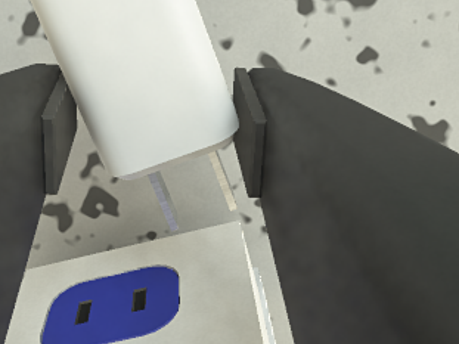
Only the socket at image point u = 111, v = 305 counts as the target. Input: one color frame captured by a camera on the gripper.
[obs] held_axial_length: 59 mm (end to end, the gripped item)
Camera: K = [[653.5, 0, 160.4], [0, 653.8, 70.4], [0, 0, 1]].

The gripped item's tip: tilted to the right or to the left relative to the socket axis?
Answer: Right
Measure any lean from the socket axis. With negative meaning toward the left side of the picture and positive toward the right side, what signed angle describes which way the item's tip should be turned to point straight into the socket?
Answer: -6°
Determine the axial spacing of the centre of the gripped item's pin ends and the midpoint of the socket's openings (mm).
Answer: 16.9
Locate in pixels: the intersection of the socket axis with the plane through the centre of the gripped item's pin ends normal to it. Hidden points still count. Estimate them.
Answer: (88, 239)
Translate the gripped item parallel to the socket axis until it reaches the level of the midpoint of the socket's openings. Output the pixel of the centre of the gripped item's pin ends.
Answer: (223, 282)
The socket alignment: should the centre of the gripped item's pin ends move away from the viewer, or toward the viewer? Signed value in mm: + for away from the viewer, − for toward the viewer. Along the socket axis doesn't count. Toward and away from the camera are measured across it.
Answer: 5.5
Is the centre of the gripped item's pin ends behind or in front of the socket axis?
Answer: In front
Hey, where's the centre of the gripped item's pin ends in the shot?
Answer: (204, 213)
